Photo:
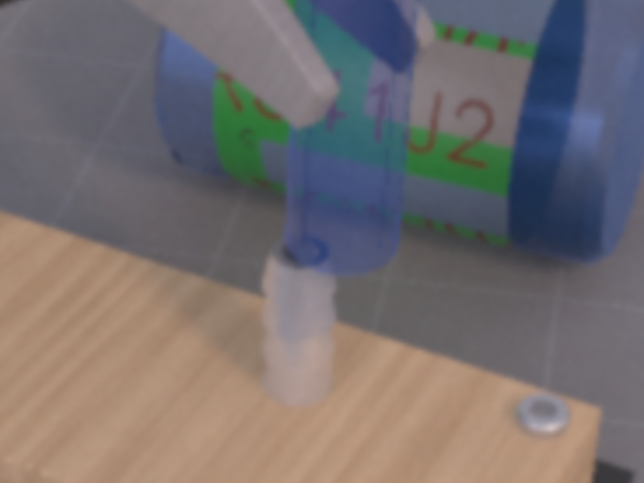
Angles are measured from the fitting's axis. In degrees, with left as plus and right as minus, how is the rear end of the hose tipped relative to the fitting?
-2°

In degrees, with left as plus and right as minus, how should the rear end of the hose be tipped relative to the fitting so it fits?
+2°

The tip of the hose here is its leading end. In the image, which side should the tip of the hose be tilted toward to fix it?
Right

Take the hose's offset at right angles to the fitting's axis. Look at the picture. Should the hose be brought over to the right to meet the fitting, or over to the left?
left

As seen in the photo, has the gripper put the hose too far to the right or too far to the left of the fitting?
It has put it too far to the right.

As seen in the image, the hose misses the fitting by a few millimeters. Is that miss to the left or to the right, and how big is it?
To the right, 4.7 mm
